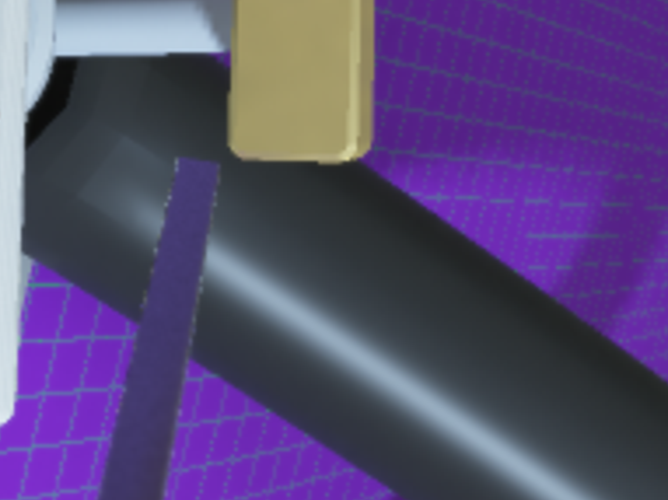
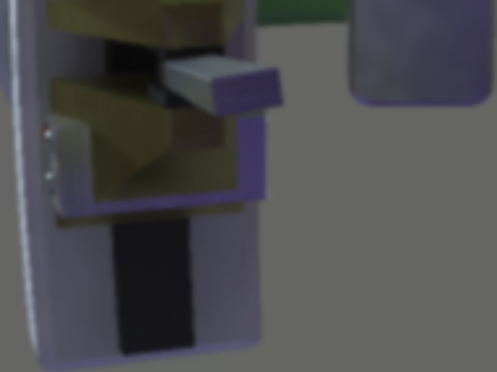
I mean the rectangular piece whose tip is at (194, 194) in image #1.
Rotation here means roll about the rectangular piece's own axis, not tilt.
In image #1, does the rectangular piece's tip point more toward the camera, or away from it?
Away

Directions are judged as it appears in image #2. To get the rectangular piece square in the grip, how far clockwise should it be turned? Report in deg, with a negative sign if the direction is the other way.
+7

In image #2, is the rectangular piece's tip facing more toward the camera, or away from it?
Toward
